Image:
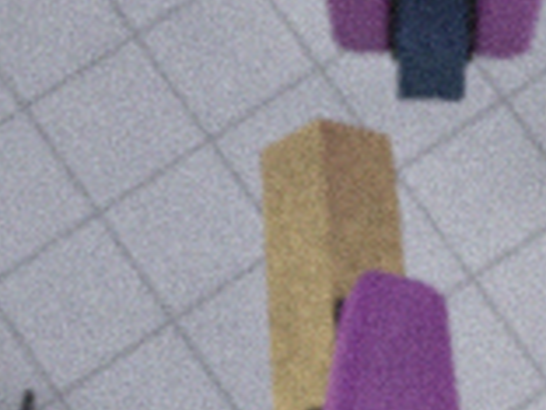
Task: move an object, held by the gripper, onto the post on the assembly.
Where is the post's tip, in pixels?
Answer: [431, 77]

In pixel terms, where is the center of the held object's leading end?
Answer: [330, 163]

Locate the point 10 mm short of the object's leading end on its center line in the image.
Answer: [336, 256]

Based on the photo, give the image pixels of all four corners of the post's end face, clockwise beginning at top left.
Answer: [396, 51], [467, 53], [464, 101], [396, 99]

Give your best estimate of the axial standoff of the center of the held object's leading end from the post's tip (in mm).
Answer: 7.8

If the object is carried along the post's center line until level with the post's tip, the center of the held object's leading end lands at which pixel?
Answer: [334, 94]

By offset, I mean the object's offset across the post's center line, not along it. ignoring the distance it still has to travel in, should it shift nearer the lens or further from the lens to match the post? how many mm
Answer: nearer the lens, 3.3 mm

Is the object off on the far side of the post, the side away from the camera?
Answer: Yes

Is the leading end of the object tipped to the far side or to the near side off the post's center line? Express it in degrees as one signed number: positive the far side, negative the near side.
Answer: +1

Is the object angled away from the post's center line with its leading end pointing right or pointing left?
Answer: Left

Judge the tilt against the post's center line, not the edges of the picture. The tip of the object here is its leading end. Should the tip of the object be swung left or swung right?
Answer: It should be swung right.

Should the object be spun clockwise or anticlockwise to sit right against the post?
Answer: clockwise

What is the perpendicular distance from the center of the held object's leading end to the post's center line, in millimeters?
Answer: 9.5
